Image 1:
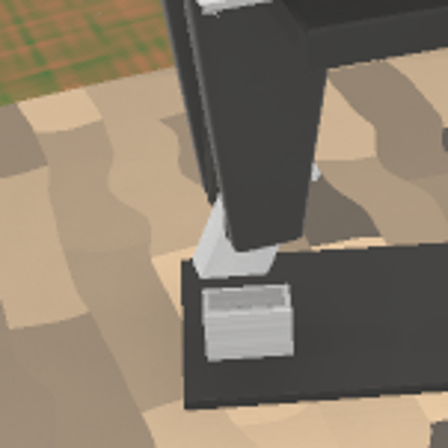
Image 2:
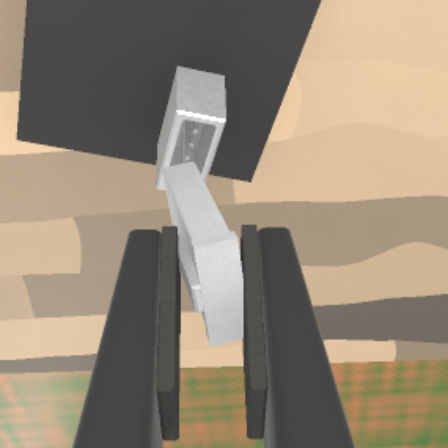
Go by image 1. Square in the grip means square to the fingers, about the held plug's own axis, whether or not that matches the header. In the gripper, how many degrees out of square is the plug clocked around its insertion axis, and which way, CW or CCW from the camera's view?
7° CCW
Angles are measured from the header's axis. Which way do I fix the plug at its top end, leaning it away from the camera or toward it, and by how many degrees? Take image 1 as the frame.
Away from the camera, 7°
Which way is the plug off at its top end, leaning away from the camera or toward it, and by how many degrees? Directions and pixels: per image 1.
Toward the camera, 7°
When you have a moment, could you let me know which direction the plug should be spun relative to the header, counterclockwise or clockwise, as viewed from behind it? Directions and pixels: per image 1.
Clockwise
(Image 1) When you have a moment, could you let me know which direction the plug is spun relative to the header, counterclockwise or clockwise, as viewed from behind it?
Counterclockwise
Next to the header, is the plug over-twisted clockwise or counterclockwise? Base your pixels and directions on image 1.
counterclockwise
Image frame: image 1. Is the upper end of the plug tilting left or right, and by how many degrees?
Right, 20 degrees
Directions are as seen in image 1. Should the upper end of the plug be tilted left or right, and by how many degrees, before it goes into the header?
Left, 20 degrees
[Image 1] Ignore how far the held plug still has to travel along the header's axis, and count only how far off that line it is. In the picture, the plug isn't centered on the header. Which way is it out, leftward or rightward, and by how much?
Leftward, 3.0 mm
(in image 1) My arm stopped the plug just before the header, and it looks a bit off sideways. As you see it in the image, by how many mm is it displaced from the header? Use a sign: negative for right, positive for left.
+3.0 mm
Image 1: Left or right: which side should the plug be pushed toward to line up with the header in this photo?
right
